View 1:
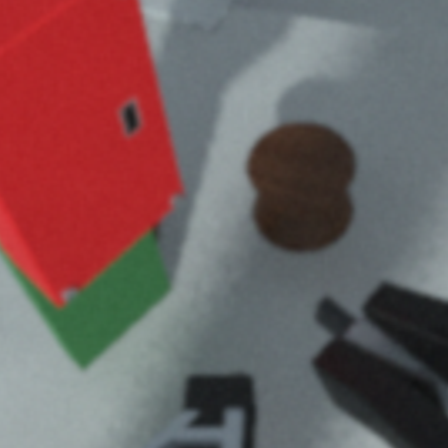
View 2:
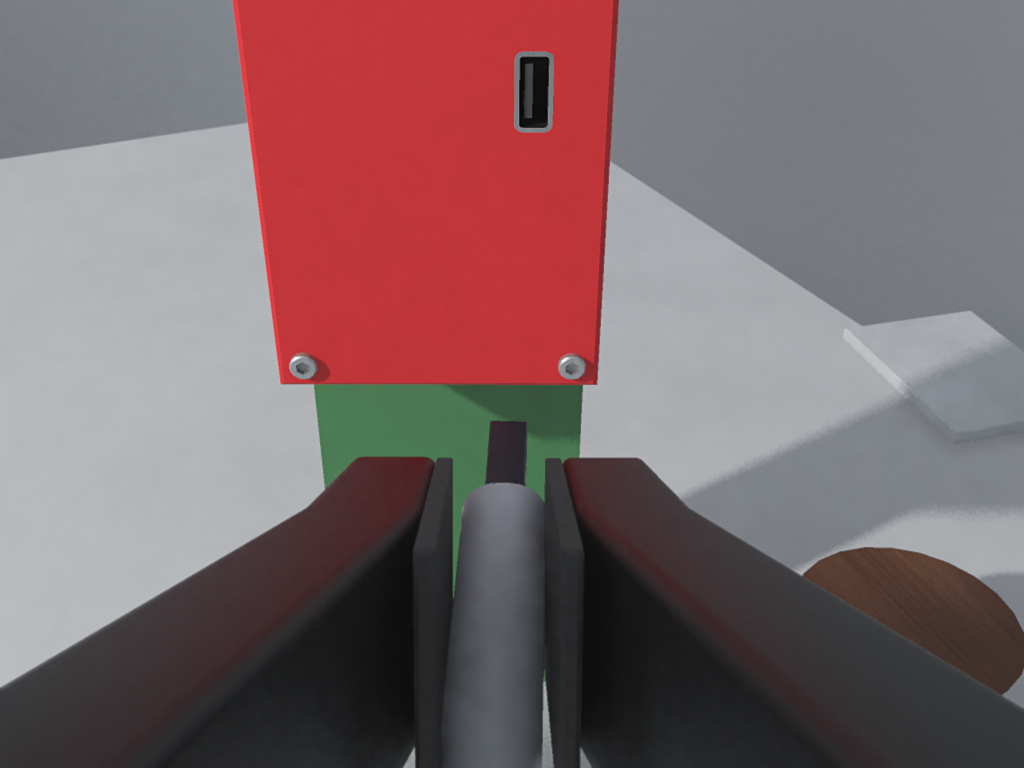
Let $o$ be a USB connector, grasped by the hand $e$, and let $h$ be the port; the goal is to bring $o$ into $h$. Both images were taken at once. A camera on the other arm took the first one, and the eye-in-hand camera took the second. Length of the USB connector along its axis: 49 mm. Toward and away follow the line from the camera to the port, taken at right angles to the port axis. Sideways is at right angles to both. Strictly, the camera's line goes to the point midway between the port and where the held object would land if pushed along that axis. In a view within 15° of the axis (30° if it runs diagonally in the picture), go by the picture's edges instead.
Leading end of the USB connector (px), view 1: (320, 307)
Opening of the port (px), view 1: (130, 118)
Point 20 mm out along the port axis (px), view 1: (173, 150)
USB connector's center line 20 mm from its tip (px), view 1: (373, 351)
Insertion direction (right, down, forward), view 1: [-0.74, -0.44, 0.51]
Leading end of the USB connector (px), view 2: (508, 457)
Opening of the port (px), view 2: (533, 92)
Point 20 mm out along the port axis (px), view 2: (536, 132)
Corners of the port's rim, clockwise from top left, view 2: (519, 56), (549, 56), (547, 127), (518, 127)
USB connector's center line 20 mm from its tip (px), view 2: (501, 579)
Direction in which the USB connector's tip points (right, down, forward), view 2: [0.04, -0.61, 0.80]
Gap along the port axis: 81 mm
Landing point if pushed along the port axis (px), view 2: (506, 195)
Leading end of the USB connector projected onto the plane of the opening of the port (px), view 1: (130, 163)
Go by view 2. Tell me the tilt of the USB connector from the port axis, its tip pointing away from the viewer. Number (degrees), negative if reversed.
-5
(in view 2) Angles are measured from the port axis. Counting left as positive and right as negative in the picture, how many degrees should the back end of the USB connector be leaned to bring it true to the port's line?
-3°
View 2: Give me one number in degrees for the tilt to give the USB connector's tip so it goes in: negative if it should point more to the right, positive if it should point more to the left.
+3°
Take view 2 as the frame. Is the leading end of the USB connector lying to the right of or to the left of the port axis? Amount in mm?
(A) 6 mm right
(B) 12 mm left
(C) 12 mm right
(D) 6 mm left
D
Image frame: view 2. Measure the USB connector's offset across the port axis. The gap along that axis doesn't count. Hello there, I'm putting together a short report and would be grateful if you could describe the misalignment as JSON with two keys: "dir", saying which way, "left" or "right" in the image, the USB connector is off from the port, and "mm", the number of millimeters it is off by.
{"dir": "left", "mm": 6}
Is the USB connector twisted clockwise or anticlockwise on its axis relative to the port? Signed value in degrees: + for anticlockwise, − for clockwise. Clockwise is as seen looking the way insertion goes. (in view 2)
0
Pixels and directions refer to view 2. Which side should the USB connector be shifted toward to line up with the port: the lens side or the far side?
the lens side
